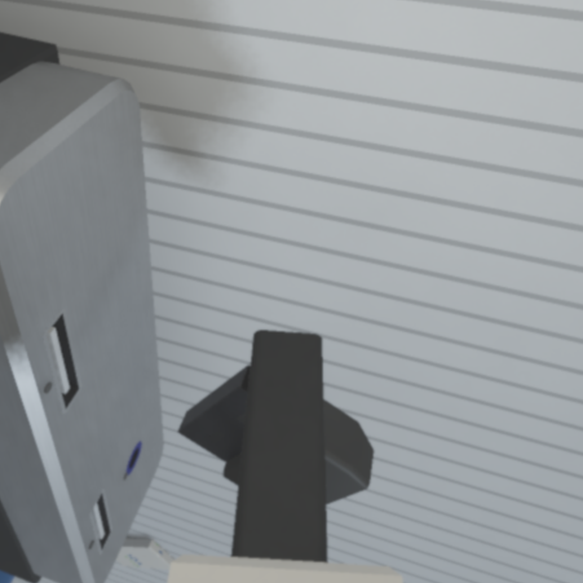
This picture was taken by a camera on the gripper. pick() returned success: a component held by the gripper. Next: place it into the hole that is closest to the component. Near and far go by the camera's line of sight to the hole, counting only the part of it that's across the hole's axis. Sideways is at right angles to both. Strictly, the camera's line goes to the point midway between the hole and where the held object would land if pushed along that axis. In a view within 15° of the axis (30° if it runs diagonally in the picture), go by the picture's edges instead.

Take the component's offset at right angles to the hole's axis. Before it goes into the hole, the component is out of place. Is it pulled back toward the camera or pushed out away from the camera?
Pulled back
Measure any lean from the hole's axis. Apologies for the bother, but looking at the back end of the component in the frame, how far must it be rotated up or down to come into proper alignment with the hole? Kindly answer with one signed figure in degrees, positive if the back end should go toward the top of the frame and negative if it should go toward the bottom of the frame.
+12.0°
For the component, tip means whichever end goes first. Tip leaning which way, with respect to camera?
Toward the camera.
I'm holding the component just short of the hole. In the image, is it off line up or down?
up
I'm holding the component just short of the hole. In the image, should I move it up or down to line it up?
down
